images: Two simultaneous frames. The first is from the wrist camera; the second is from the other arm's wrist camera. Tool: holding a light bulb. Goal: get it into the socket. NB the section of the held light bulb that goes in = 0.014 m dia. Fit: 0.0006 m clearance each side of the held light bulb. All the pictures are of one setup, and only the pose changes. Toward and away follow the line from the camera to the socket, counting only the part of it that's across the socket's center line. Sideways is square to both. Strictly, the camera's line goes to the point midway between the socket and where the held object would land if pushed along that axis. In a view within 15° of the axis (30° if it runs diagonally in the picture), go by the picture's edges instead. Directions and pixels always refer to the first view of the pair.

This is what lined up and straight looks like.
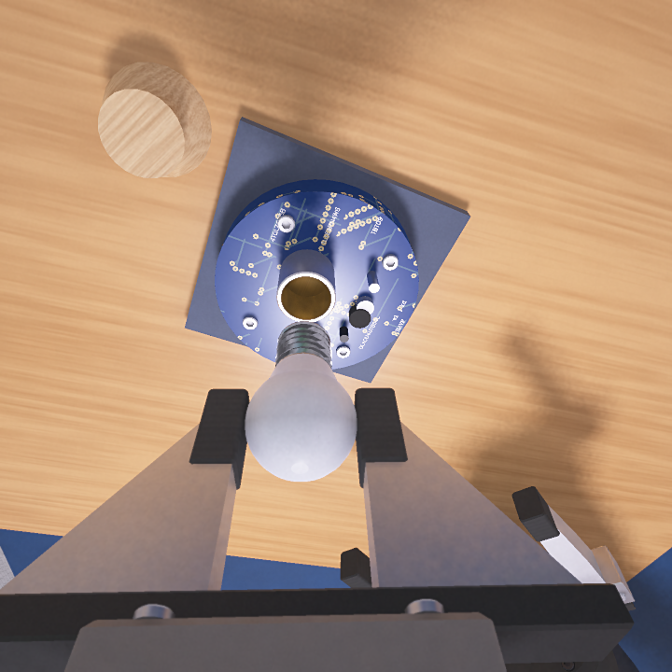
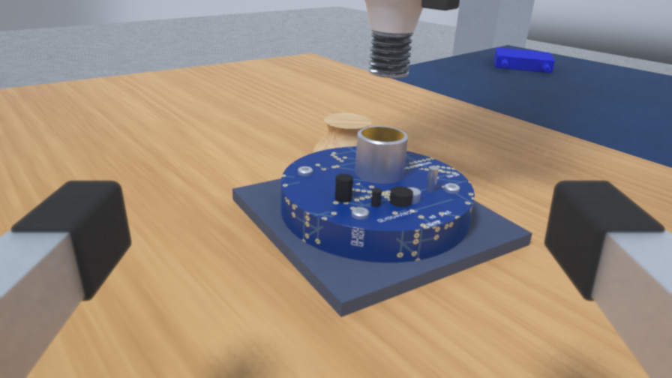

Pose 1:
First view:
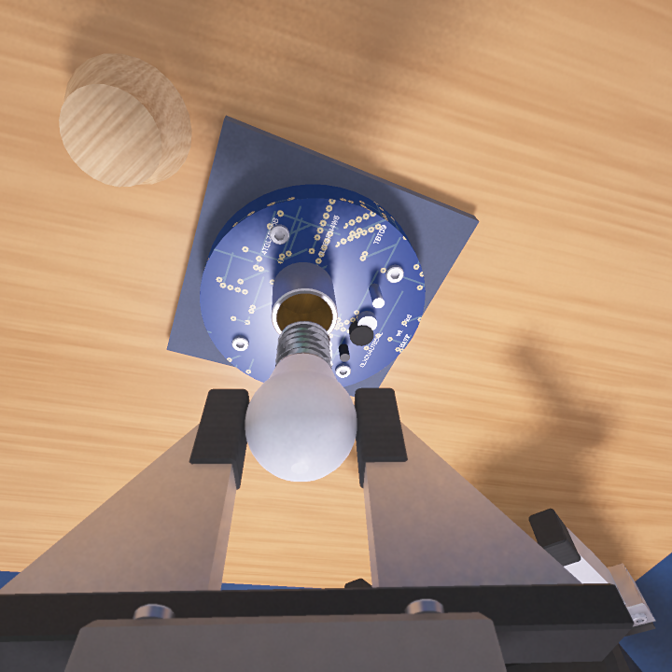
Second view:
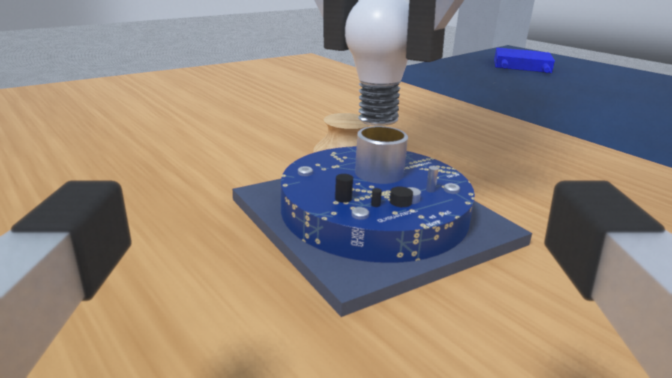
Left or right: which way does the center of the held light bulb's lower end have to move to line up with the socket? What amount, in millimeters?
right, 0.4 mm

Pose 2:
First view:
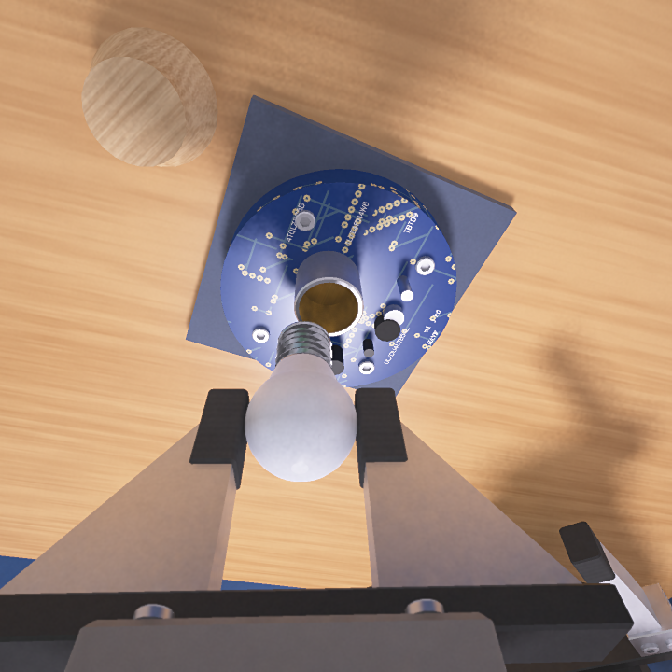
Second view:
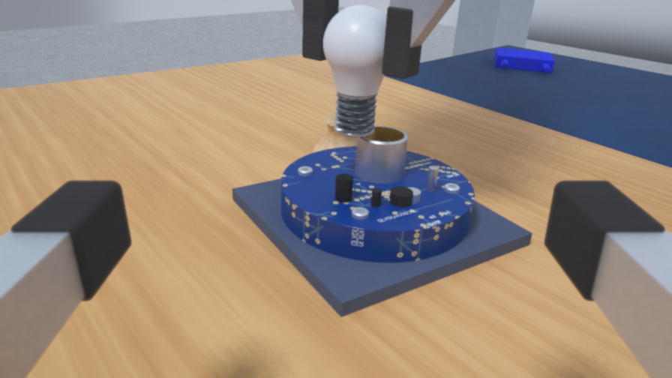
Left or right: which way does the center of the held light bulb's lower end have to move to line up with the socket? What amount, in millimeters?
right, 6.2 mm

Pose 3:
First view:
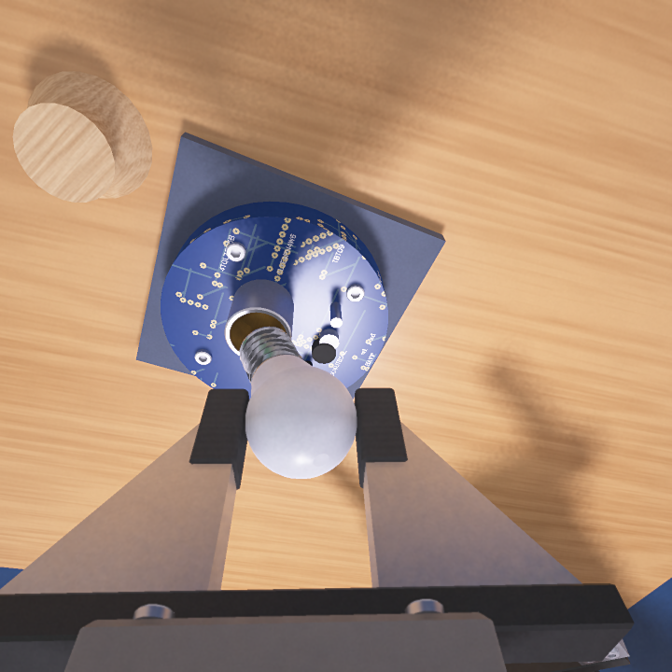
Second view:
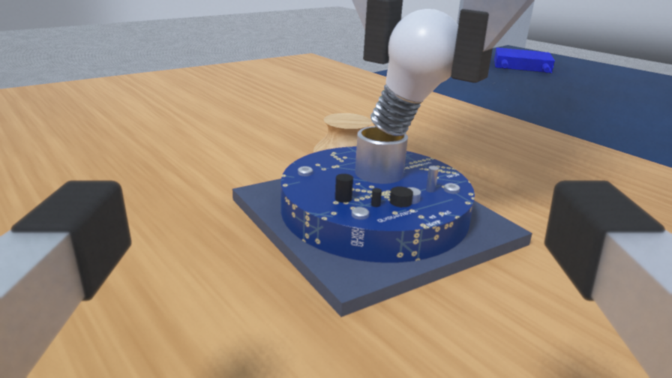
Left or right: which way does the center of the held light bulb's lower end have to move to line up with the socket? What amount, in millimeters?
left, 2.3 mm

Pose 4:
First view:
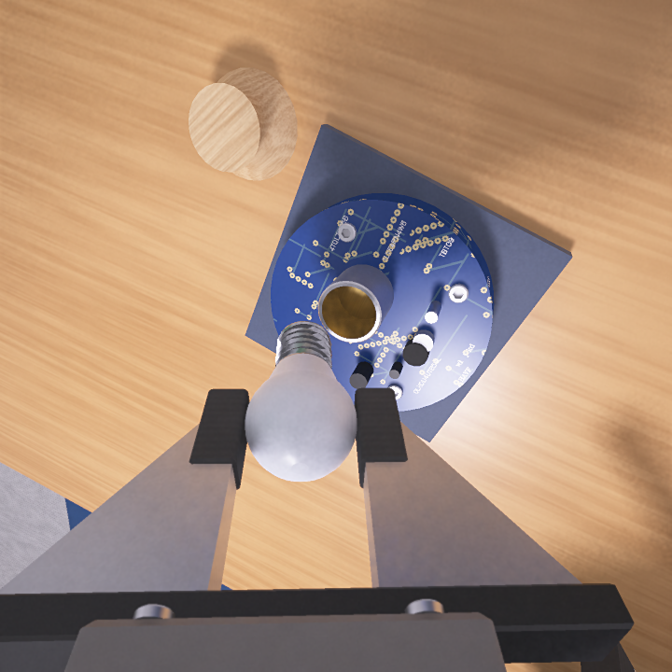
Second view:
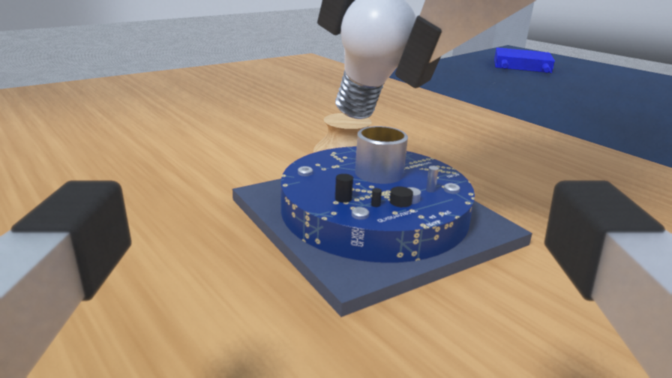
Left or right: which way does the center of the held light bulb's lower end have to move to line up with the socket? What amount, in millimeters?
right, 4.1 mm
